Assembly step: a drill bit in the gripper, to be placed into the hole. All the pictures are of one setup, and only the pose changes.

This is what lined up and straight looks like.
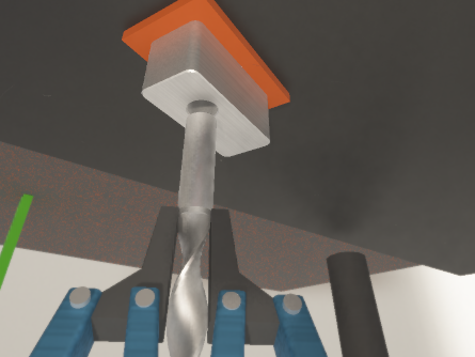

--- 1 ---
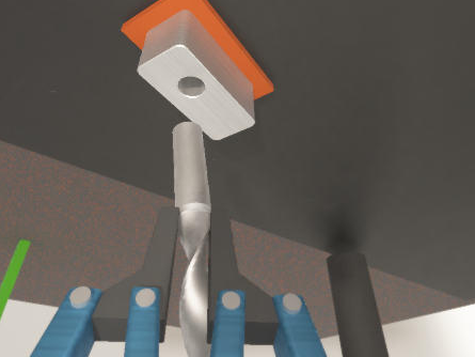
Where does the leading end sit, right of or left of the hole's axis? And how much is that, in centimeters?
0.02 cm right

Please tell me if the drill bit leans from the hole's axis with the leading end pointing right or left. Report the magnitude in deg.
8 deg left

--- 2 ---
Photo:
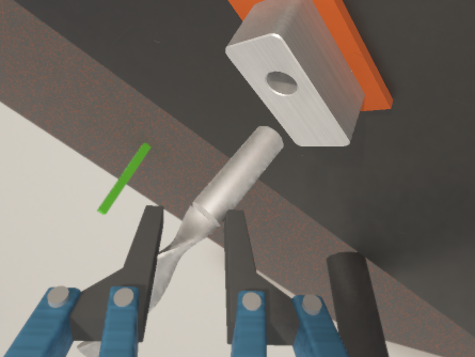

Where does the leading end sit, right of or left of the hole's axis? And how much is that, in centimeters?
0.52 cm right

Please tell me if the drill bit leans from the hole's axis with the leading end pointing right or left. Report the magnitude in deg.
13 deg right

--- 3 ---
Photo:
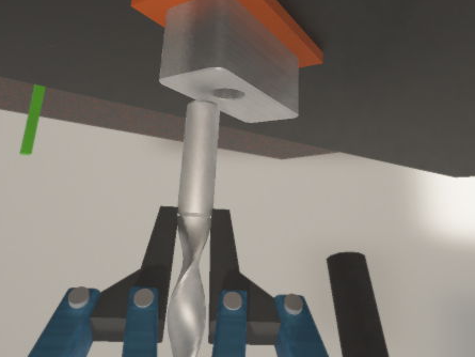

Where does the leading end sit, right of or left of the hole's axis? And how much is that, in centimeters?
0.83 cm left

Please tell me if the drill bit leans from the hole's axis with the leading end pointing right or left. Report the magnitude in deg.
1 deg right

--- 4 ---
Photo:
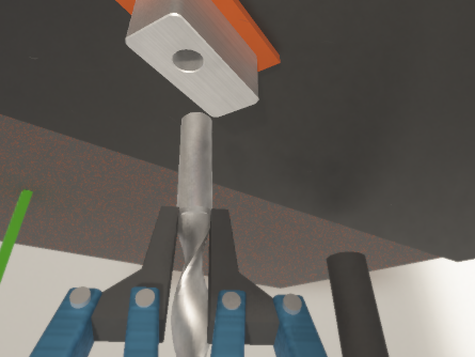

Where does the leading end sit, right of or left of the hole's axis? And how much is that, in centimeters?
0.56 cm right

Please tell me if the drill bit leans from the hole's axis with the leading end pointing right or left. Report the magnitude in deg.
3 deg left

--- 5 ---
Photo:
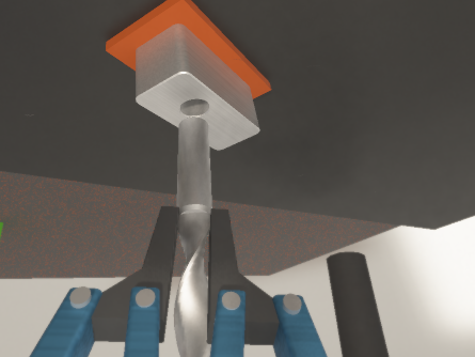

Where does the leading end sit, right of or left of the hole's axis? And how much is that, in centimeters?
0.13 cm left

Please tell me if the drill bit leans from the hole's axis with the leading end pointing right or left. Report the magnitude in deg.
4 deg right

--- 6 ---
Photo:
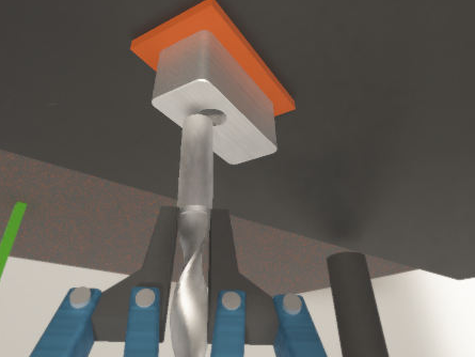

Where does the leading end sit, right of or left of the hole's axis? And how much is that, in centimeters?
0.54 cm left

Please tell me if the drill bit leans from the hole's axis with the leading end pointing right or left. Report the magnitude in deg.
1 deg left

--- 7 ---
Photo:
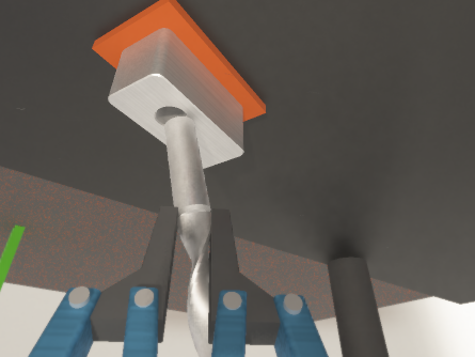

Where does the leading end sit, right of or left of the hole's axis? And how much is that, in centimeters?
0.35 cm right

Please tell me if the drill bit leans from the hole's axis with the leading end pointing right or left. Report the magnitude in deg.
12 deg left
